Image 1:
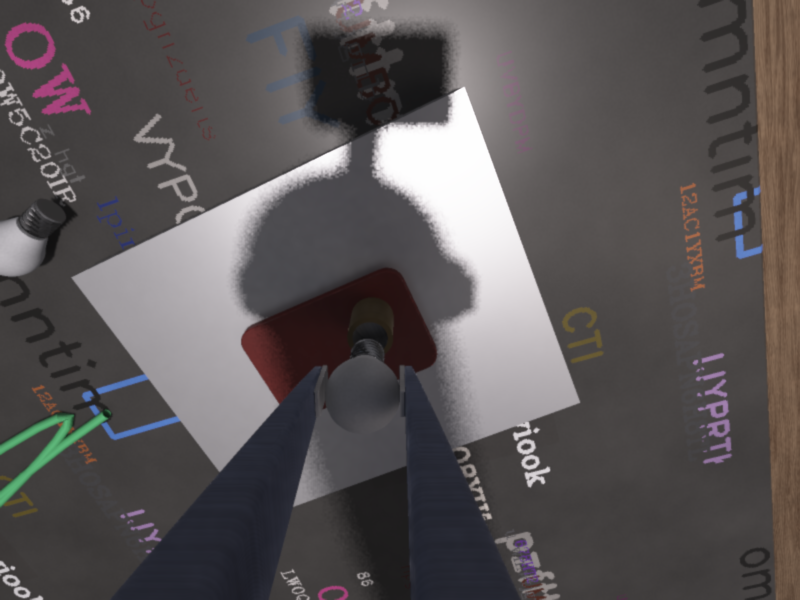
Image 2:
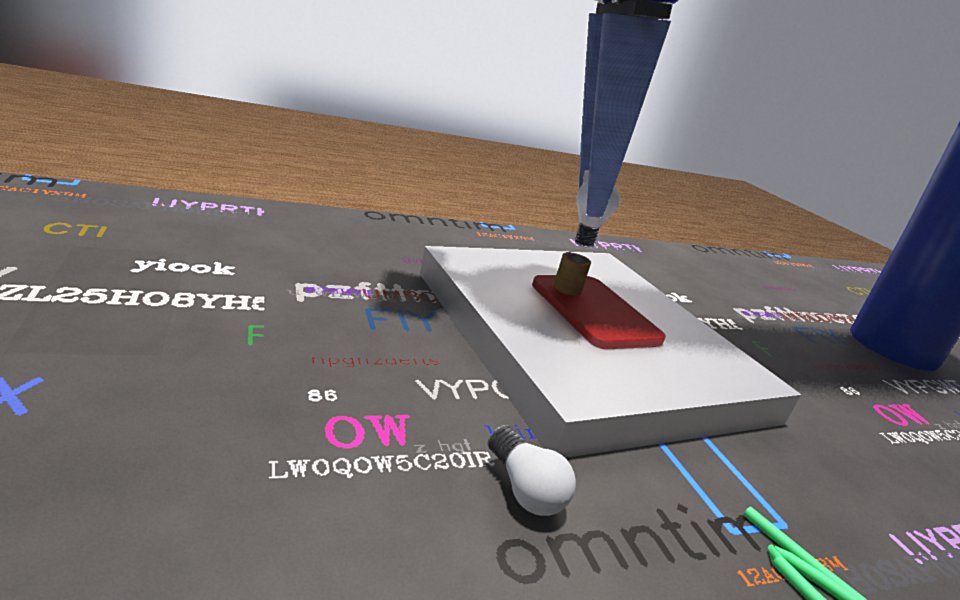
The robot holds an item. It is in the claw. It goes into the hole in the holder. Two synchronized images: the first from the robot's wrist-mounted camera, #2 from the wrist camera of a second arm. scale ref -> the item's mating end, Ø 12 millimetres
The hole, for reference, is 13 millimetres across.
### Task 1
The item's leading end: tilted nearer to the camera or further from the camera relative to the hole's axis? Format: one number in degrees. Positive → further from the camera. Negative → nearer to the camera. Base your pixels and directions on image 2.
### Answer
0

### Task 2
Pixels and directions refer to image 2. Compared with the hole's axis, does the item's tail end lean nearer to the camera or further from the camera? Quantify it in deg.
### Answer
0 deg

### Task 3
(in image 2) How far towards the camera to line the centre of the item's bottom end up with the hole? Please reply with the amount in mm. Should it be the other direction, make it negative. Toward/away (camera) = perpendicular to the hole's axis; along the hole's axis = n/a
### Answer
-0.1

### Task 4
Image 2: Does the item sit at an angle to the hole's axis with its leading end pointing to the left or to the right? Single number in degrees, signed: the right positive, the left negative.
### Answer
0
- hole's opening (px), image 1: (370, 338)
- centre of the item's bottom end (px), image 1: (367, 353)
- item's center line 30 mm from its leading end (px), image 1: (362, 402)
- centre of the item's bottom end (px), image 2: (583, 243)
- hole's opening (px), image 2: (576, 258)
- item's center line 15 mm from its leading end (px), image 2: (591, 218)
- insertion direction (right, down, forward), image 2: [-0.21, 0.88, 0.43]
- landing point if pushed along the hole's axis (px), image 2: (578, 259)
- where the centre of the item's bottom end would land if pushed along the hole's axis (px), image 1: (369, 340)
